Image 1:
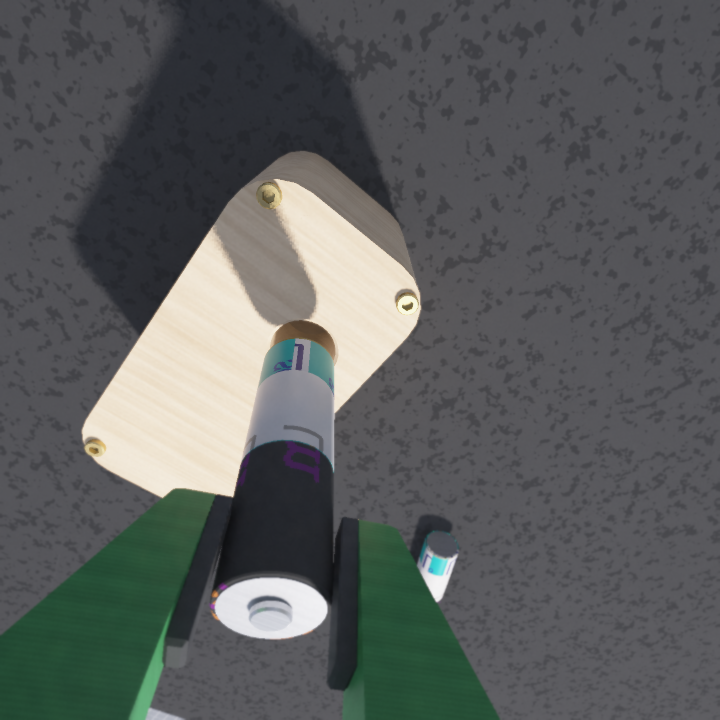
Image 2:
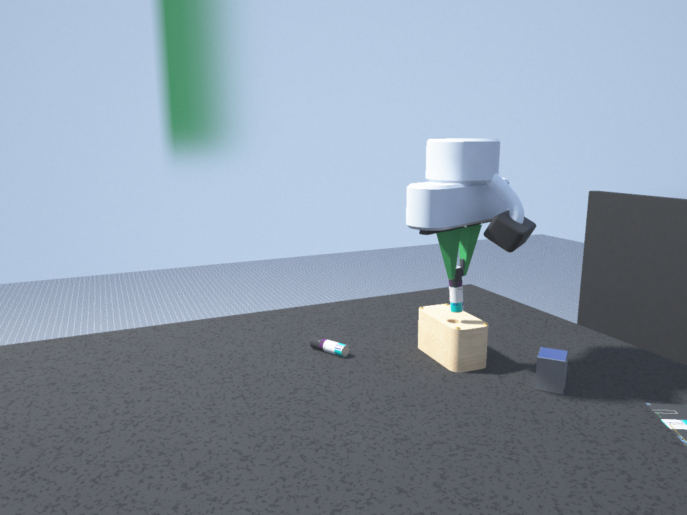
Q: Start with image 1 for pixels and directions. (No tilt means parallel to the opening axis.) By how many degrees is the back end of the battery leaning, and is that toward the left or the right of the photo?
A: 4°, toward the right.

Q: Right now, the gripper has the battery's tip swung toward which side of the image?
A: Left

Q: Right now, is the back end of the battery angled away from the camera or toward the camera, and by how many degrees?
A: Away from the camera, 4 degrees

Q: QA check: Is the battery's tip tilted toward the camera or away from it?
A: The tip is tilted 4° toward the camera.

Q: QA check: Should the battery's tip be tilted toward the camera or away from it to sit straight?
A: The tip should be tilted 4° away from the camera.

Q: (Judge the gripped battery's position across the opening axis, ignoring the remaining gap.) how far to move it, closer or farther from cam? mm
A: farther, 3 mm

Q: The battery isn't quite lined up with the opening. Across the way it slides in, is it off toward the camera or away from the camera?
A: toward

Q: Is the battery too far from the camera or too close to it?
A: Too close to the camera, by 3 mm.
